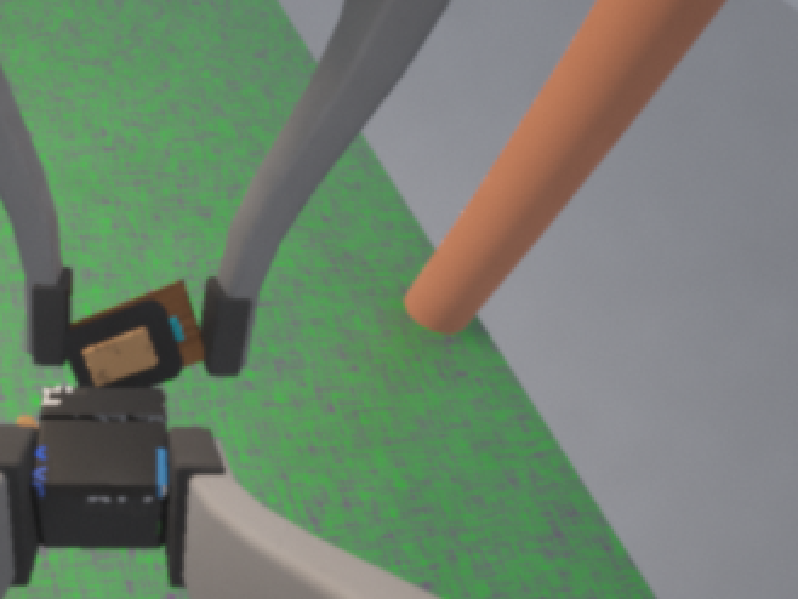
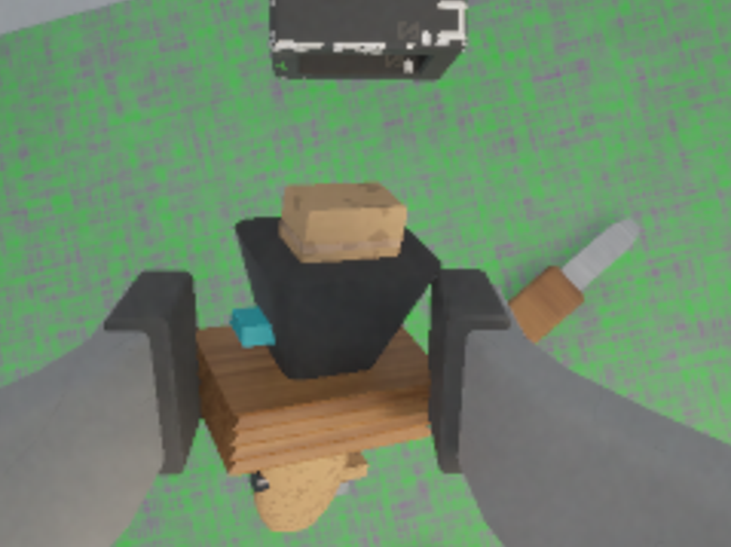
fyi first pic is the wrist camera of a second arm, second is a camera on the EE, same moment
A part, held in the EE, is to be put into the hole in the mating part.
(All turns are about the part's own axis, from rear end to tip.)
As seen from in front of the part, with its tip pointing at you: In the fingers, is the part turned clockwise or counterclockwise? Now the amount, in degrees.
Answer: counterclockwise, 25°
